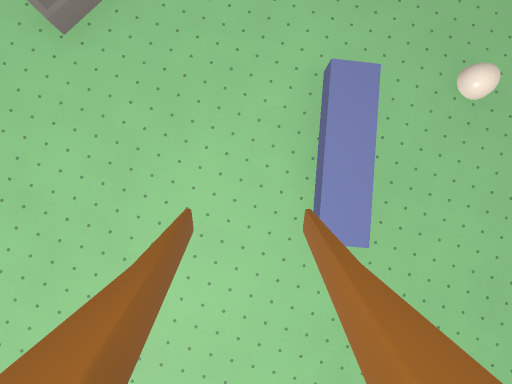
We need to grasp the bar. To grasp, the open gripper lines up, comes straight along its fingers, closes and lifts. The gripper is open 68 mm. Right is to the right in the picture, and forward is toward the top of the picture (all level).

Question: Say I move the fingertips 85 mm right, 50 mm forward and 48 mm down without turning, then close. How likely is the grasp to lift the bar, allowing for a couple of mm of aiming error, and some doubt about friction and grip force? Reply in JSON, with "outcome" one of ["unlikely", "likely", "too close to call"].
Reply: {"outcome": "likely"}

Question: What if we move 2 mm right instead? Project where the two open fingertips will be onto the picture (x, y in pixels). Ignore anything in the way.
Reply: (196, 219) and (307, 219)

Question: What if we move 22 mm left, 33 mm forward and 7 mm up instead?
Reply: (152, 163) and (270, 164)

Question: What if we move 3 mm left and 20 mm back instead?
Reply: (187, 252) and (299, 251)

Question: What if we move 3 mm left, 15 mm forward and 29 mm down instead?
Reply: (200, 195) and (289, 195)

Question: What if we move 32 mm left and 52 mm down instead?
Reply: (171, 213) and (250, 213)

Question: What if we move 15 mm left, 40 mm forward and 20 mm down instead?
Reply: (180, 159) and (275, 160)

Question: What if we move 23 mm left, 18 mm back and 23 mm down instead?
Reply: (168, 241) and (263, 240)
